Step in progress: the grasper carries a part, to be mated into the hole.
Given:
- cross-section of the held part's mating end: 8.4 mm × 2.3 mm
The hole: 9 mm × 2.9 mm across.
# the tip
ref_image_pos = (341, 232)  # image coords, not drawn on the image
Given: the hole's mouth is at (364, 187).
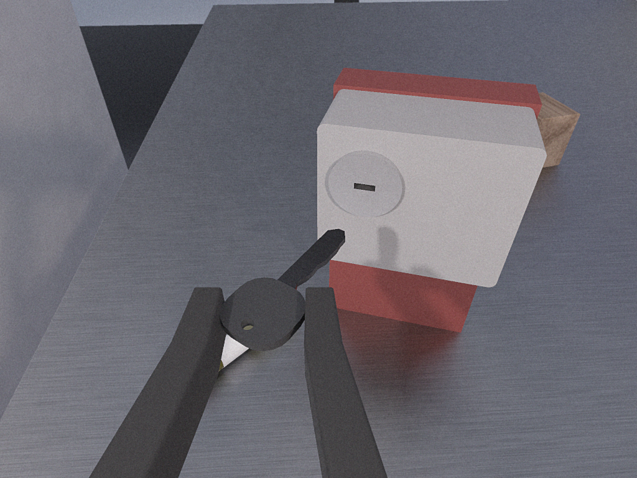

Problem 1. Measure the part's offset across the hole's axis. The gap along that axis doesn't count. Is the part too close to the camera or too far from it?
Too far
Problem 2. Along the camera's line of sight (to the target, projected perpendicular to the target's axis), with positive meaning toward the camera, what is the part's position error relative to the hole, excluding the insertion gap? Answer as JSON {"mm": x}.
{"mm": -0.9}
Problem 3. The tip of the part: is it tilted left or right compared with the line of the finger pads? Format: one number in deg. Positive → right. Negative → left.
34
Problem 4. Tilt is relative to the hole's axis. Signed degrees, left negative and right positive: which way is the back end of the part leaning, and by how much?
-19°
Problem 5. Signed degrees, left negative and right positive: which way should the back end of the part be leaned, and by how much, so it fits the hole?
+19°
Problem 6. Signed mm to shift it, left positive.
-3.1 mm
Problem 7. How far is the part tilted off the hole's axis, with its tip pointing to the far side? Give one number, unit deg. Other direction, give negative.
-5
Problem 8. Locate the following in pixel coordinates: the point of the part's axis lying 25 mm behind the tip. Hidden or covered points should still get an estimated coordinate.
(302, 272)
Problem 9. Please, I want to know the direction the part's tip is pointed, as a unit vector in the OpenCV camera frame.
[0.56, -0.55, 0.62]
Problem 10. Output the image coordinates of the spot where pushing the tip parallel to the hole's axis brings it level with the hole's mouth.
(356, 186)
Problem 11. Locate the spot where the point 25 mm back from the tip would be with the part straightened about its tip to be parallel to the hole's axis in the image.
(325, 279)
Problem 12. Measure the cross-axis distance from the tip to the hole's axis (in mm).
3.2
